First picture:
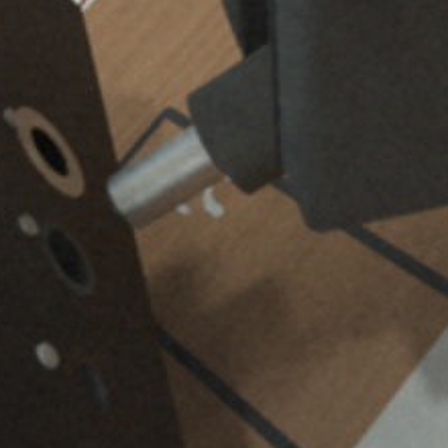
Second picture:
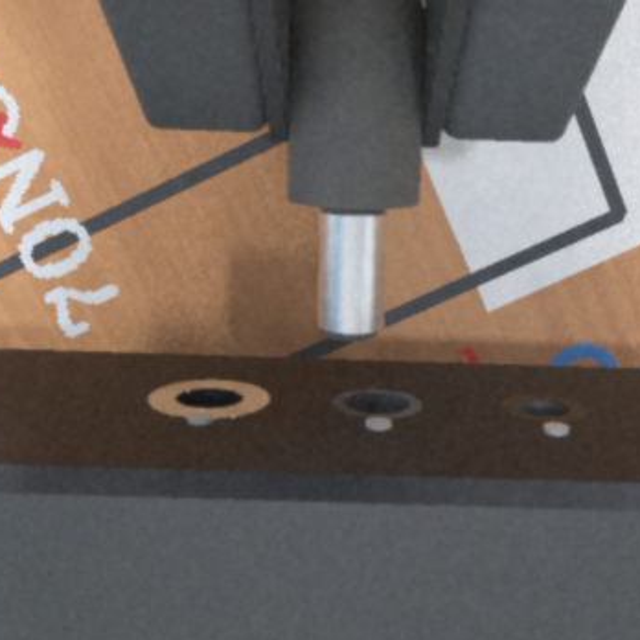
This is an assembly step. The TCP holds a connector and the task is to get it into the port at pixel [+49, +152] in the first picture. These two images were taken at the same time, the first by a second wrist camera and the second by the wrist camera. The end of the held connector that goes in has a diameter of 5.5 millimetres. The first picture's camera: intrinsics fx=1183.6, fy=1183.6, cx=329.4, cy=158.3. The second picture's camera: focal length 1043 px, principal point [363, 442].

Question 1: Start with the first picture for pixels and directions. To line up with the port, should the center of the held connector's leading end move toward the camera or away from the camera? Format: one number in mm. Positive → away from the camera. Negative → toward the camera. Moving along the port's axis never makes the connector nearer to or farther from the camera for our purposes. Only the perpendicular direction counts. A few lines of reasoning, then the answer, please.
The first picture: tip at [119, 207], port at [49, 152]
The second picture: tip at [350, 335], port at [209, 398]
Let g be the gap along the axis, d the offset away from the first picture's camera, and s the offset downward in the first picture
s ≈ 7.9 mm
In the first picture it looks 2.2 mm out along the axis: 0.94 g + 0.35 d - 0.01 s = 2.2
In the second picture it looks 11.8 mm across the axis (right is positive): -0.67 d + 0.74 s = 11.8
Solving: g = 5.7 mm, d = -8.9 mm
Final answer: 8.9
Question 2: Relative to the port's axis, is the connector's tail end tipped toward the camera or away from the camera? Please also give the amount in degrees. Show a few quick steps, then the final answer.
Tip at [119, 207]
10 mm back along its center line: [211, 150]
If it were straight, that would be at [210, 149]
The difference has a component of 0.4 px away from the camera
At about 2.81 px/mm, that's 0.4 / 2.81 = 0.1 mm
Its tail end leans asin(0.1 / 10) = 1° that way, so its tip points toward the camera
Final answer: Away, 1°
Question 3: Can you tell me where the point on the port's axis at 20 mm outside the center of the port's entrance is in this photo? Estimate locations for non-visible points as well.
[218, 41]
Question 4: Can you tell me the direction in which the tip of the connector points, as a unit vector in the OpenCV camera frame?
[-0.84, 0.52, 0.15]
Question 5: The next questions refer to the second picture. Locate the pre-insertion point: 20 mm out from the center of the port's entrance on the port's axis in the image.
[205, 155]
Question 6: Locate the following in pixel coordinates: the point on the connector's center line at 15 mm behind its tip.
[355, 149]
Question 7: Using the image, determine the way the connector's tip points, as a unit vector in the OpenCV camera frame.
[-0.03, 0.94, 0.33]
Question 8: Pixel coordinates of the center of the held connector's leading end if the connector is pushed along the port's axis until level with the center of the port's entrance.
[348, 401]
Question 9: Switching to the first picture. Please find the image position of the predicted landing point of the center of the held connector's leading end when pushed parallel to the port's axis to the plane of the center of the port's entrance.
[67, 240]
